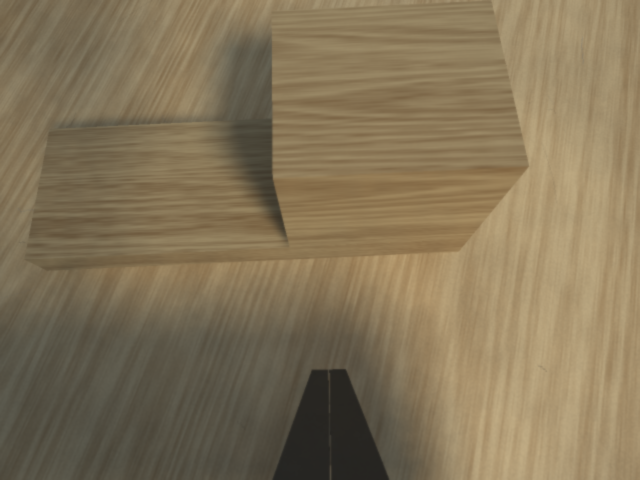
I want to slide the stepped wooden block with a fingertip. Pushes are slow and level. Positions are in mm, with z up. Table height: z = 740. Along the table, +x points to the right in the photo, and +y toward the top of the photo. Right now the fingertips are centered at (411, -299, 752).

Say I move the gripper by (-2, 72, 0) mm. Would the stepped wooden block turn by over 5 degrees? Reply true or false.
false

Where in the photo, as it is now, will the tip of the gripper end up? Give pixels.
(322, 180)

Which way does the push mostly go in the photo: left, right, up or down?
up

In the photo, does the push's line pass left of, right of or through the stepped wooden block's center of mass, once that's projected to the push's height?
Through it
